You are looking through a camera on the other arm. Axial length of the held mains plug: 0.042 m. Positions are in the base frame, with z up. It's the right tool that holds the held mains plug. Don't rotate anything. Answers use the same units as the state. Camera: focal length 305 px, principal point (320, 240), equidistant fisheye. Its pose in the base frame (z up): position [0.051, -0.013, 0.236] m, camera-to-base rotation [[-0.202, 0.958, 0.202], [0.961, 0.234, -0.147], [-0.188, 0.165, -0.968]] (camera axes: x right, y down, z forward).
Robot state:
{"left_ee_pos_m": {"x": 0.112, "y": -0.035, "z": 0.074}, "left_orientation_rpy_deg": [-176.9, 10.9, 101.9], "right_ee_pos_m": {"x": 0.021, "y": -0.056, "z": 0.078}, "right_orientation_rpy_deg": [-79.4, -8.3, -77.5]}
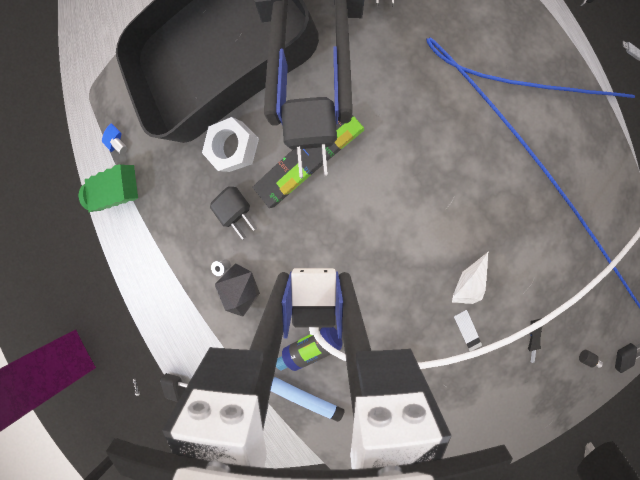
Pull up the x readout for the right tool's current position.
0.021 m
